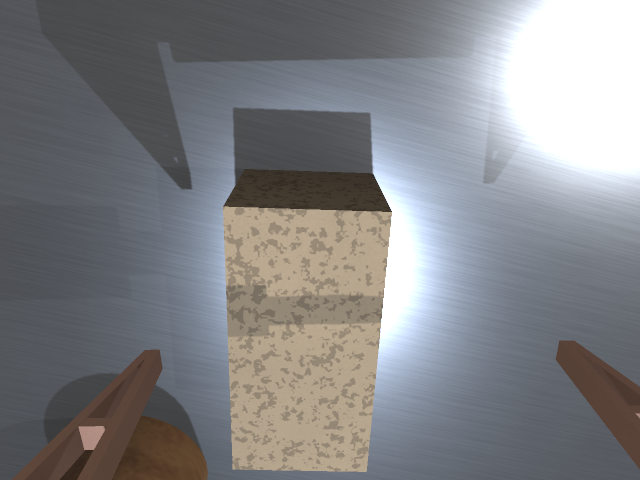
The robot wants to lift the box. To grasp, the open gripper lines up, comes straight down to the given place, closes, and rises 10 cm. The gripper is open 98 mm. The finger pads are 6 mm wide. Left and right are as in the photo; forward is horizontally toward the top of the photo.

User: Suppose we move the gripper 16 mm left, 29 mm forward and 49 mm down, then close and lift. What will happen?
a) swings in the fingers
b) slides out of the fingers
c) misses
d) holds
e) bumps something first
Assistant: d

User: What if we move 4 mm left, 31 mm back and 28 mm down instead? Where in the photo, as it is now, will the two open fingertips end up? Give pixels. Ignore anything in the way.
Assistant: (184, 388) and (486, 381)

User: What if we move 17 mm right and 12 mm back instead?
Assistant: (235, 398) and (616, 389)

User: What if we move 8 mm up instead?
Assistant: (150, 380) and (574, 370)

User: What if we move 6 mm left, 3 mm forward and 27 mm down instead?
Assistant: (166, 296) and (495, 289)

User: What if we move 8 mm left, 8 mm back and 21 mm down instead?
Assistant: (157, 340) and (491, 332)
